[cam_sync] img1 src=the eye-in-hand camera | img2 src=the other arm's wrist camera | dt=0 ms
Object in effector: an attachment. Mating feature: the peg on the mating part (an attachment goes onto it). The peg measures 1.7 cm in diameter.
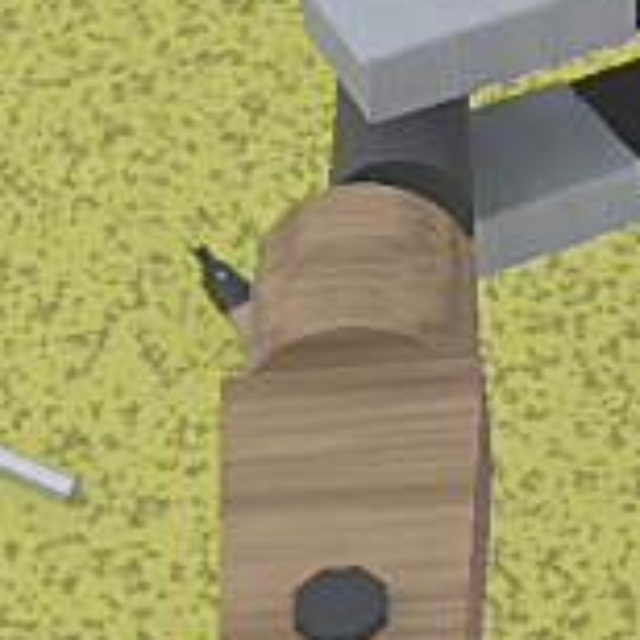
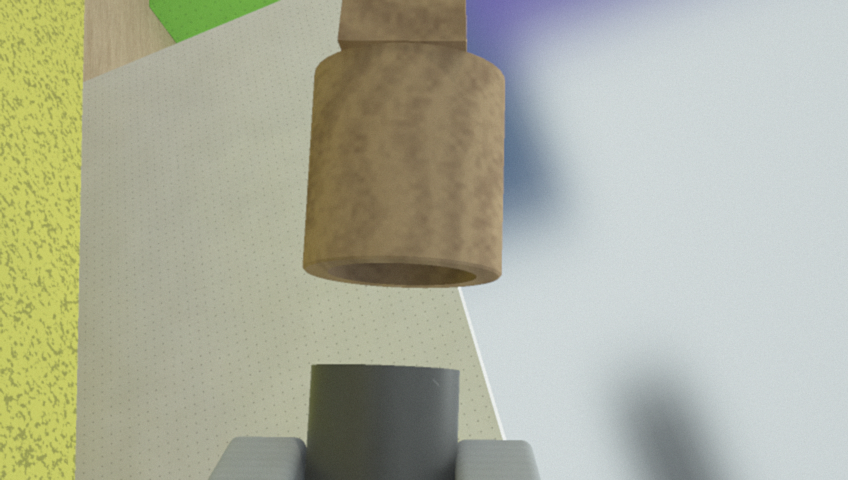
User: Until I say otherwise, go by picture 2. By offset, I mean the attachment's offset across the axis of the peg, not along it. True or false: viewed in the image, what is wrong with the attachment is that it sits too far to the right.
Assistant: True

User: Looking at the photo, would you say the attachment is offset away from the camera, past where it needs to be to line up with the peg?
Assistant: Yes

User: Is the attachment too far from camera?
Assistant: Yes

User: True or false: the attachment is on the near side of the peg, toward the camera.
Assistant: False
